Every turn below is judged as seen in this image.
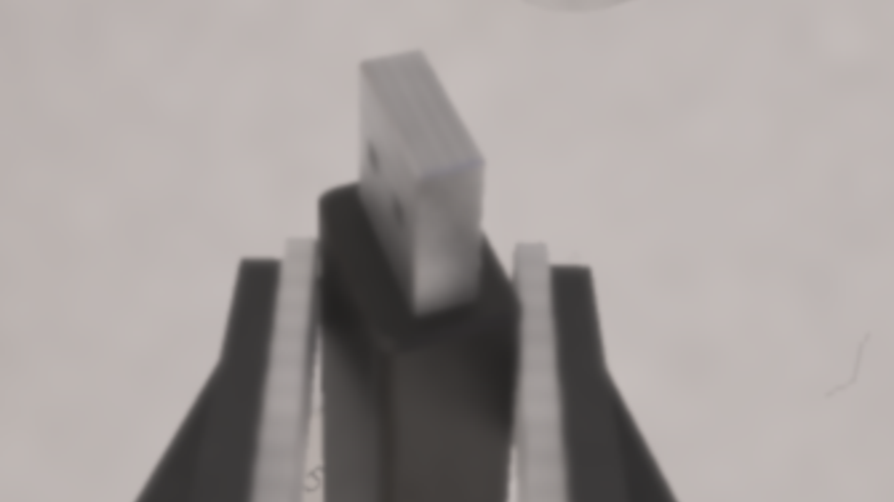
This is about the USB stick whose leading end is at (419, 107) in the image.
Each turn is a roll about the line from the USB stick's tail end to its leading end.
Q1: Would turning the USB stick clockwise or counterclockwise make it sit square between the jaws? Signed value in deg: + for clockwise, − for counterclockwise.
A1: 20.3
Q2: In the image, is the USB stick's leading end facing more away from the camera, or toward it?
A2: toward
